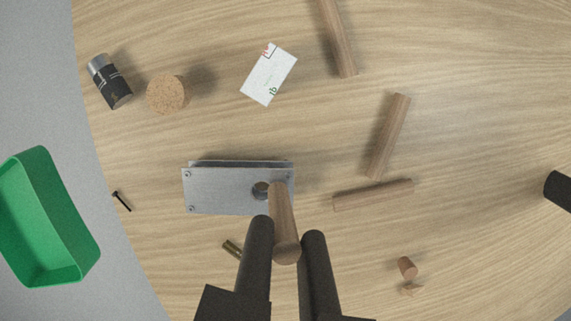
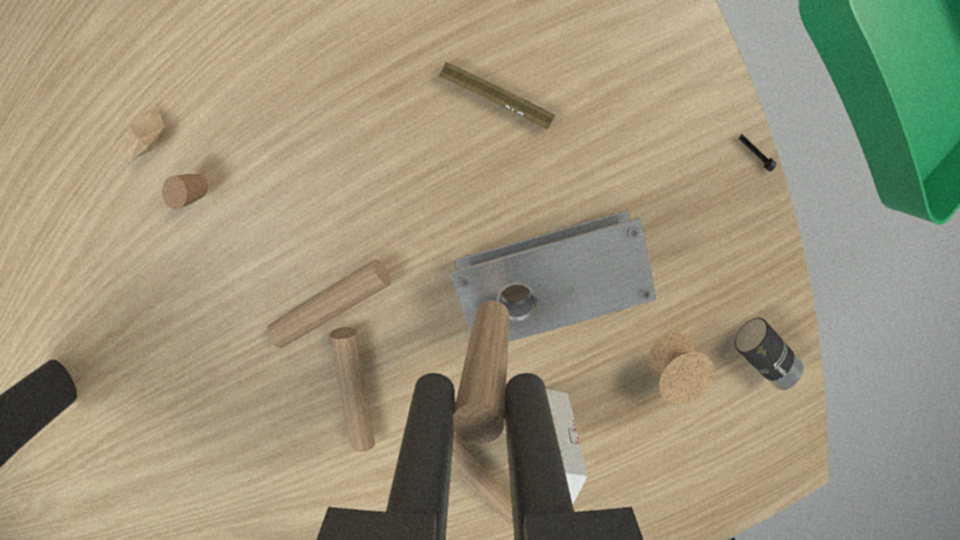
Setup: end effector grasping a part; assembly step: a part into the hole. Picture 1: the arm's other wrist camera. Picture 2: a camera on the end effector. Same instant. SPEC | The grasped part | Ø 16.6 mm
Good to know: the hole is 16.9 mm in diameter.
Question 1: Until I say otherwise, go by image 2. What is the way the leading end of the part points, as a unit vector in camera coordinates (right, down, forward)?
[0.08, -0.32, 0.95]
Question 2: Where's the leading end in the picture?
(492, 316)
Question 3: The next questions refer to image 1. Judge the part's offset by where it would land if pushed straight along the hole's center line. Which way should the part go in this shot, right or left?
It should go left.
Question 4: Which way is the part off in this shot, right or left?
It's off to the right.
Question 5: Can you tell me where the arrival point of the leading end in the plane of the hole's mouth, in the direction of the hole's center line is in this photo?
(277, 189)
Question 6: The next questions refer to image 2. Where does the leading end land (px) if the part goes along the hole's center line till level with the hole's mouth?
(492, 313)
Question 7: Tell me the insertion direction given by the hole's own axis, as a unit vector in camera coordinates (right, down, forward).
[0.03, -0.31, 0.95]
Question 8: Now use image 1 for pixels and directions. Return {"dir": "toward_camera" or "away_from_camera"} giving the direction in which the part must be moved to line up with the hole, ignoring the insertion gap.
{"dir": "away_from_camera"}
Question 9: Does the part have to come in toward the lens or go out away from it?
out
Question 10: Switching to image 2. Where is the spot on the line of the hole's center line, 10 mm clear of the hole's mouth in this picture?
(517, 310)
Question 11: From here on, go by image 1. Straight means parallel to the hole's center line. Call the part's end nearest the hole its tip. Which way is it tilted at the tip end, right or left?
left
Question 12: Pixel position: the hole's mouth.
(261, 191)
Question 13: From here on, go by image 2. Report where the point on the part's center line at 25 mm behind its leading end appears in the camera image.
(488, 340)
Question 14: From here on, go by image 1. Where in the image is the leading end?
(277, 191)
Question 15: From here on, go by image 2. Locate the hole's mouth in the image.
(516, 301)
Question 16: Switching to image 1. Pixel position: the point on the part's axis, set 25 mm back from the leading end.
(279, 205)
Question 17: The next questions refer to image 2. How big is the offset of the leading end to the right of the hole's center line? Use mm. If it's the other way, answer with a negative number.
-12.0
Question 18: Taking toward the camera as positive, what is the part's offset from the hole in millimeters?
-5.5 mm
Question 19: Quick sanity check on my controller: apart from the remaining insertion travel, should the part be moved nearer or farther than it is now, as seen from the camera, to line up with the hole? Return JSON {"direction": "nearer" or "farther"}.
{"direction": "nearer"}
